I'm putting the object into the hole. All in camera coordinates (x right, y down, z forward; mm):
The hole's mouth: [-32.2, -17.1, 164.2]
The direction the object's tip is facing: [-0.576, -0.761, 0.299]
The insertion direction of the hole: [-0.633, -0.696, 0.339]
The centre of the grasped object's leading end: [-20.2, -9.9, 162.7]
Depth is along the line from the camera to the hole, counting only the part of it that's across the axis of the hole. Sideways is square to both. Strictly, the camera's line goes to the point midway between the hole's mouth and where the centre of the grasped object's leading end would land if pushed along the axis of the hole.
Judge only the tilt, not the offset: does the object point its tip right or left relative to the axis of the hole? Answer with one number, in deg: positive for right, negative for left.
5
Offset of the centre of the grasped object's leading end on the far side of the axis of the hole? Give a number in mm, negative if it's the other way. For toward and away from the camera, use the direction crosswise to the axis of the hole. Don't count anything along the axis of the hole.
2.8
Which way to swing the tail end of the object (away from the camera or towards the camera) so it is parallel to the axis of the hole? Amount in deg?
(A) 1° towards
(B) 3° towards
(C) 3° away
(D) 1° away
B
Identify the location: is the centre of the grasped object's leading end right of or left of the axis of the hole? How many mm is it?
Right, 4.3 mm
